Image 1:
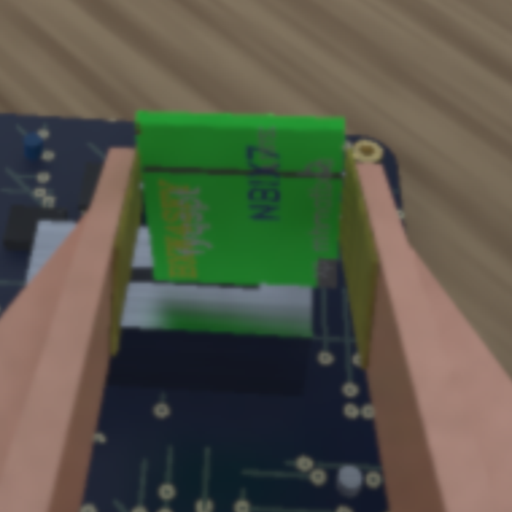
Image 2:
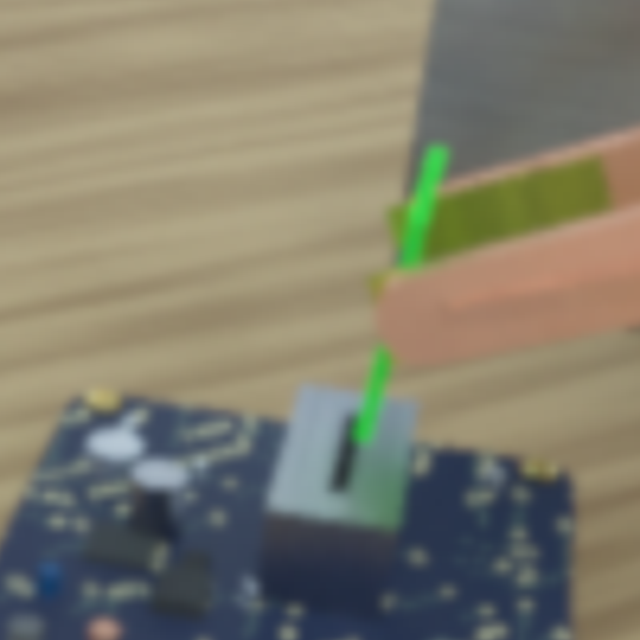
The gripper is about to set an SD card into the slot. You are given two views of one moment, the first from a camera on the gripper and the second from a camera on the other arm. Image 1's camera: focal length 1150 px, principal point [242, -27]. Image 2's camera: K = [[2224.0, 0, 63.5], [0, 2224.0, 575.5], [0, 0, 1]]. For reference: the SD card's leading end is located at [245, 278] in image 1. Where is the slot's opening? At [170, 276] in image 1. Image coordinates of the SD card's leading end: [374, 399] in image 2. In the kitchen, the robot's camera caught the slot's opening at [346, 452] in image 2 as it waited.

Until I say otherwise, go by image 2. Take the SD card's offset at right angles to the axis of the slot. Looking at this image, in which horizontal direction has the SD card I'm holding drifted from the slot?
To the right.

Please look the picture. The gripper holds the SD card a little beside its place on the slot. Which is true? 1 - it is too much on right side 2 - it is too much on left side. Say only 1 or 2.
1

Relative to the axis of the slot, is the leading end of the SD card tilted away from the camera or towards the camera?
away

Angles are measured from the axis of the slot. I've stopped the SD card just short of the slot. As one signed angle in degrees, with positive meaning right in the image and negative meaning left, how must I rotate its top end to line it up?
-5°

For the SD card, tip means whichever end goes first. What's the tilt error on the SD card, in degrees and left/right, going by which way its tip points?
5° left

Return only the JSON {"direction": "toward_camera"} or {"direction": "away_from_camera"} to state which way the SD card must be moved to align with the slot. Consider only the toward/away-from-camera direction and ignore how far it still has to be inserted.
{"direction": "toward_camera"}

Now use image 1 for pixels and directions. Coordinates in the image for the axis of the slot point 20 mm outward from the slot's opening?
[173, 176]

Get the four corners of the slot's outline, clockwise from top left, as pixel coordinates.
[81, 263], [260, 273], [260, 290], [78, 279]

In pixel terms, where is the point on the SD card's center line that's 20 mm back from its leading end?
[242, 184]

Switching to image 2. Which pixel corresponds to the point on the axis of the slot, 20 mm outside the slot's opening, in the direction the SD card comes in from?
[368, 312]

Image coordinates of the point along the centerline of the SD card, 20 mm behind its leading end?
[407, 268]

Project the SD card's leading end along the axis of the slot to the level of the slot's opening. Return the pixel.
[370, 422]

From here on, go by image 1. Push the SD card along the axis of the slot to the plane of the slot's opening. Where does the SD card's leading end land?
[243, 294]

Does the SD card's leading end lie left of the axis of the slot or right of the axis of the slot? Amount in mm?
10.1 mm right

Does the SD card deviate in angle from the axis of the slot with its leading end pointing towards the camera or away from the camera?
away
